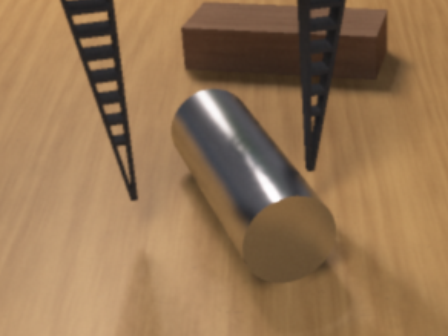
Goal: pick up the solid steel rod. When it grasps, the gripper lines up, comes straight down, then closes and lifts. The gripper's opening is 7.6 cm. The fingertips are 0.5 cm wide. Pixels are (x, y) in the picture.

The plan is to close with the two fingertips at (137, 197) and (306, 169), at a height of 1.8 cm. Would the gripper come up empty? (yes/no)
no
